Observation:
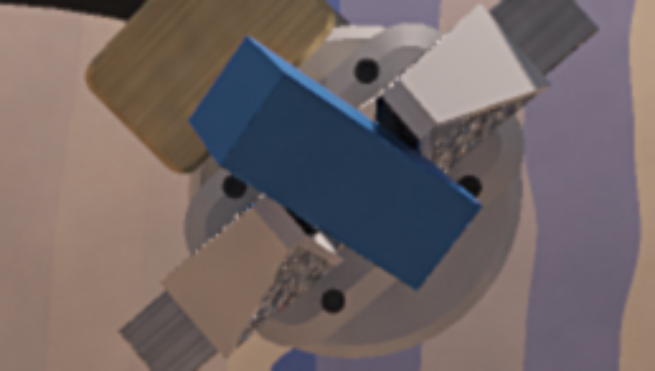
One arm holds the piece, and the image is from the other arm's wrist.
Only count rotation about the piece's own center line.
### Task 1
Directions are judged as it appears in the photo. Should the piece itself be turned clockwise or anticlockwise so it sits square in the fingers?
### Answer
clockwise

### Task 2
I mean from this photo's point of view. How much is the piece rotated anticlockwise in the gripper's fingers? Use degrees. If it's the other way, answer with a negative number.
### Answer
15

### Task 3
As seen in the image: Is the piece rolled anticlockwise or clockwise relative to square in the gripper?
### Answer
anticlockwise

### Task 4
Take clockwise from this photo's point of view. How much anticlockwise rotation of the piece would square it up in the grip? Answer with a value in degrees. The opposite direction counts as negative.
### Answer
-15
